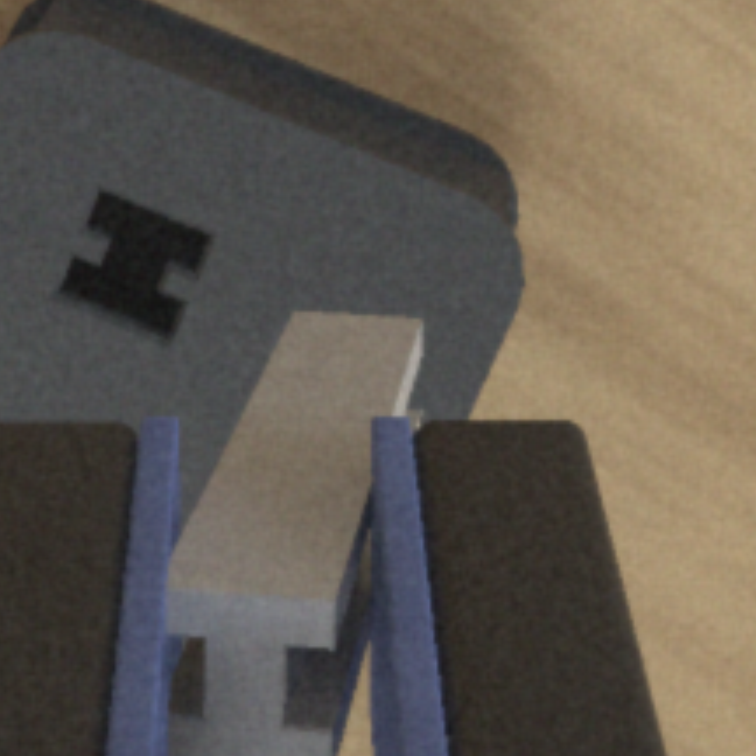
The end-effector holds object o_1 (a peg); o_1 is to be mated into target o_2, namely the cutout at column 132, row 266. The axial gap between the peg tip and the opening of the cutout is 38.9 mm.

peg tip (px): (357, 377)
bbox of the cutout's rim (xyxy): [61, 194, 205, 338]
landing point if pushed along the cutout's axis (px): (373, 206)

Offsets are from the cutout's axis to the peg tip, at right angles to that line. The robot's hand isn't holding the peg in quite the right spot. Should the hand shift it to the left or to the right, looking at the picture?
It should shift it to the left.

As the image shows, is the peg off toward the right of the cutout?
Yes

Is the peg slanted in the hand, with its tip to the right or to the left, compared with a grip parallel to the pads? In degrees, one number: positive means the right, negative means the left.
9.2

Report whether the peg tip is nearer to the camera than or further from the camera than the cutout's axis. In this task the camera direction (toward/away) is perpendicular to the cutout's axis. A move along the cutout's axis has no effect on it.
nearer

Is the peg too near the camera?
Yes

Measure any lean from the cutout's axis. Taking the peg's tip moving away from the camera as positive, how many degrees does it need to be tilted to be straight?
-4.4°

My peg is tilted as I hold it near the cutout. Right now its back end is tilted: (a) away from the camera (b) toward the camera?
b

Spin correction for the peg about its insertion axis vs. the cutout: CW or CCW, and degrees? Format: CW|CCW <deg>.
CW 22.0

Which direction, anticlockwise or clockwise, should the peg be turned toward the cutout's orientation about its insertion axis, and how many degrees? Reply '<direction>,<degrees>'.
clockwise,22.0

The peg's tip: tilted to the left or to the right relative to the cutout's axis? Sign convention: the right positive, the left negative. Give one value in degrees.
5.9

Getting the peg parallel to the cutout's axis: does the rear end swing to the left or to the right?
right
